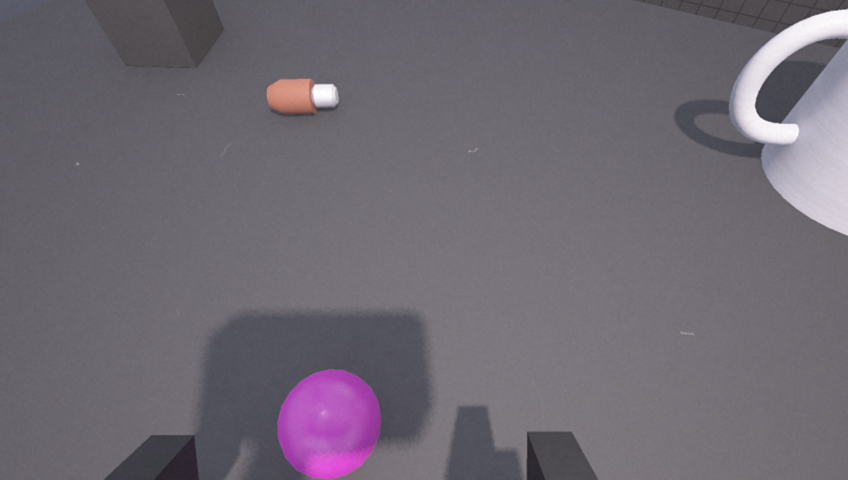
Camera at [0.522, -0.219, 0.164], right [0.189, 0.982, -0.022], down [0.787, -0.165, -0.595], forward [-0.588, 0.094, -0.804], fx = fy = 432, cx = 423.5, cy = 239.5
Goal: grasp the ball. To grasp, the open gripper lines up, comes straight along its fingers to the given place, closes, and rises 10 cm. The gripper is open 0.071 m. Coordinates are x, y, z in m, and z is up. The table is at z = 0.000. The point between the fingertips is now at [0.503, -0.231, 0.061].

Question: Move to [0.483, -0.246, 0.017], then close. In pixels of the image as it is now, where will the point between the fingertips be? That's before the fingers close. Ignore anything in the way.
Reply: [326, 432]

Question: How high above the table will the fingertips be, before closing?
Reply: 0.017 m

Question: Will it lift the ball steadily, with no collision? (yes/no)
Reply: yes

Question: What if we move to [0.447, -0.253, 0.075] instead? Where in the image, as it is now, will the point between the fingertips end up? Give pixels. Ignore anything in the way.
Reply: [247, 237]

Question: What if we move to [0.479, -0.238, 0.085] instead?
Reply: [298, 320]

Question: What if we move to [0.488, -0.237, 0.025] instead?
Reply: [354, 437]

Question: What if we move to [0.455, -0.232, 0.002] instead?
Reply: [366, 358]

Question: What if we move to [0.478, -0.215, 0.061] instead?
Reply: [416, 342]
